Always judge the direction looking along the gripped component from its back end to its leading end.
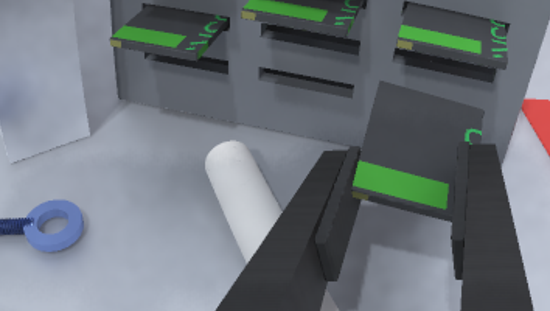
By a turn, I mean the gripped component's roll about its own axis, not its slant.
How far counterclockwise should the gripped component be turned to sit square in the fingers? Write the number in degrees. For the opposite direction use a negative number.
22
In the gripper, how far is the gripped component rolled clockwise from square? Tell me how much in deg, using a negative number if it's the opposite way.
22
